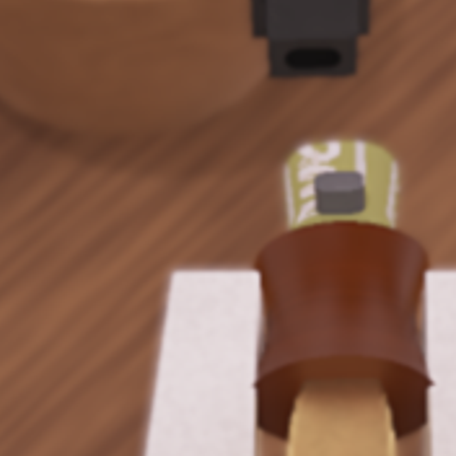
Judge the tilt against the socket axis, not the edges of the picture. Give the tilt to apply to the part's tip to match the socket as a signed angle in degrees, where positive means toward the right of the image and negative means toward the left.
-2°
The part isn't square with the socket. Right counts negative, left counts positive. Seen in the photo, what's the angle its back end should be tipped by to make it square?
-2°
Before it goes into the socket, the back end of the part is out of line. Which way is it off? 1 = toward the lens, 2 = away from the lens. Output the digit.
1
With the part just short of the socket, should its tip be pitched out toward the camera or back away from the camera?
Out toward the camera
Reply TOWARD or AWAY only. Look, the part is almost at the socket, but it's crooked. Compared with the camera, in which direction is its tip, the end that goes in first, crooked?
AWAY
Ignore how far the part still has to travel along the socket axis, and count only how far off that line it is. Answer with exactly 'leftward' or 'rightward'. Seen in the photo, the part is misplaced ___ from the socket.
rightward
